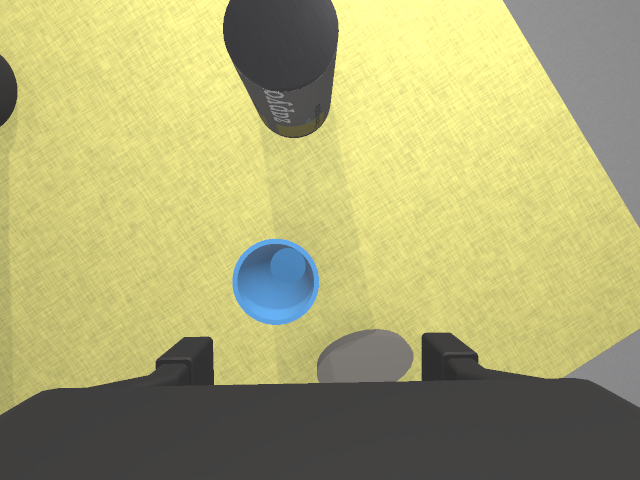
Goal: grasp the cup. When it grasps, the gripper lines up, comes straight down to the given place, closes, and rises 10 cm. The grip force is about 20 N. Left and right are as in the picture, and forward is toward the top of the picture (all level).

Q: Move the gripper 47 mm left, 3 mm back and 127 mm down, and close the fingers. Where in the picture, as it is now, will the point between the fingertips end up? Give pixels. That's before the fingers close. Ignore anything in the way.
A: (251, 296)

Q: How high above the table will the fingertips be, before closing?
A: 90 mm

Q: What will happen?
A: A finger hits the cup on the way in.

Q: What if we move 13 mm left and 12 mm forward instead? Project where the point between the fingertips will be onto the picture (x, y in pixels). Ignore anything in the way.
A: (275, 336)

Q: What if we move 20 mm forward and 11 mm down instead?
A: (317, 302)

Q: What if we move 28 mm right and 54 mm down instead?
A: (374, 322)

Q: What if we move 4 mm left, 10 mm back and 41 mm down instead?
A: (307, 353)

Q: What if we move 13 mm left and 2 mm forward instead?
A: (277, 369)

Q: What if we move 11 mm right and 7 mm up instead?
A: (356, 388)

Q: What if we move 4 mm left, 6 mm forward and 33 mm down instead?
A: (309, 323)

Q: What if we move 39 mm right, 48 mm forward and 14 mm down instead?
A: (428, 223)
